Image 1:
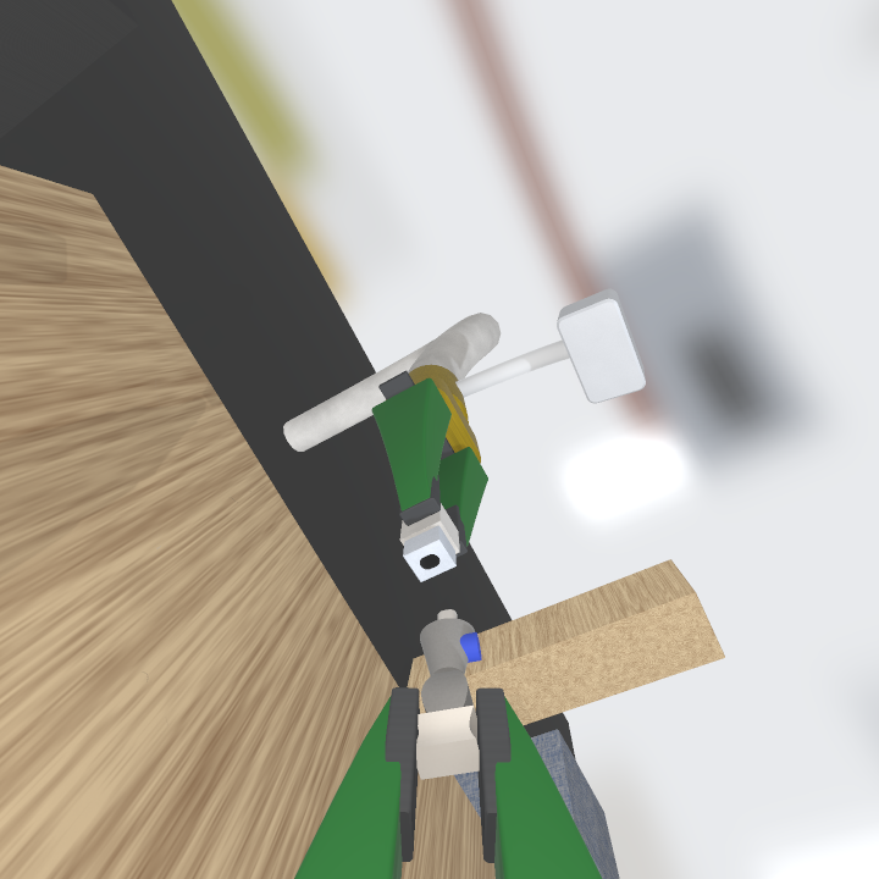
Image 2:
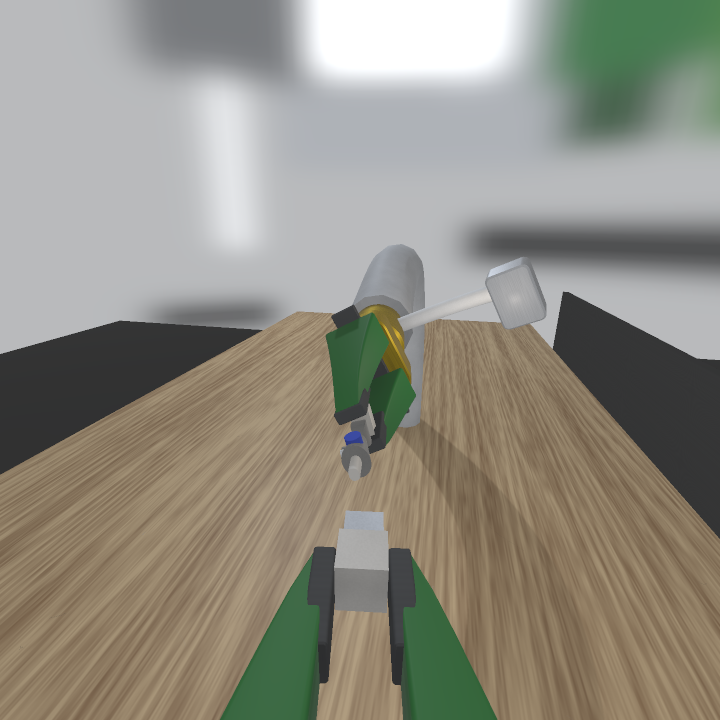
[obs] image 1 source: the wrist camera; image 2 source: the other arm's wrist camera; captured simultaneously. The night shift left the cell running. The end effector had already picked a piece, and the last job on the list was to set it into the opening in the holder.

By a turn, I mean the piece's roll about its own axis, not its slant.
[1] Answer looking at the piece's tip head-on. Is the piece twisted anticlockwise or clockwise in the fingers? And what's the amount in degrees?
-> 13° clockwise
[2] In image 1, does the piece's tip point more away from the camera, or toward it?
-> away
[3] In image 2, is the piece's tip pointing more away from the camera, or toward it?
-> toward
